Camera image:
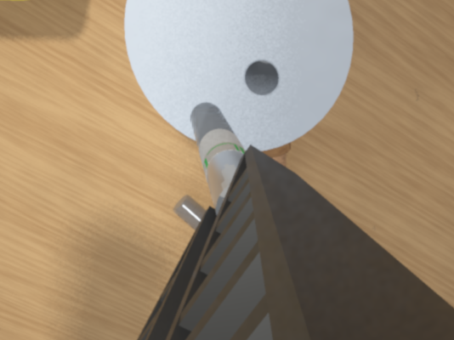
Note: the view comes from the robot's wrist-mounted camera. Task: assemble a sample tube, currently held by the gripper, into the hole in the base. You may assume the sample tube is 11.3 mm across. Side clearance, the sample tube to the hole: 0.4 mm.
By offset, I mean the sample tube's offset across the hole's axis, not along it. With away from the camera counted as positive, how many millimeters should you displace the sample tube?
-16 mm
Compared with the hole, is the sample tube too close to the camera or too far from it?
Too far
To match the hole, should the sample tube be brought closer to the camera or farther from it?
Closer
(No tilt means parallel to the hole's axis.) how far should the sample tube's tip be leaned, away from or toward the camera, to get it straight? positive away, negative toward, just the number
-12.7°
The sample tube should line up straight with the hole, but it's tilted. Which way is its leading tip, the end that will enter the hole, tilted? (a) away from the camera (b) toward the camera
a
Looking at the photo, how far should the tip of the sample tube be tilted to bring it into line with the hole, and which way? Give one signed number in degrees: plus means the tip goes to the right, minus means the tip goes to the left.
8.3°
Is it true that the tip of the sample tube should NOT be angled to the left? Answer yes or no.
yes
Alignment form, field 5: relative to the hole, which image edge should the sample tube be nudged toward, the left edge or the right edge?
Right edge
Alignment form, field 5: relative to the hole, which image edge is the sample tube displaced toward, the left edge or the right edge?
Left edge
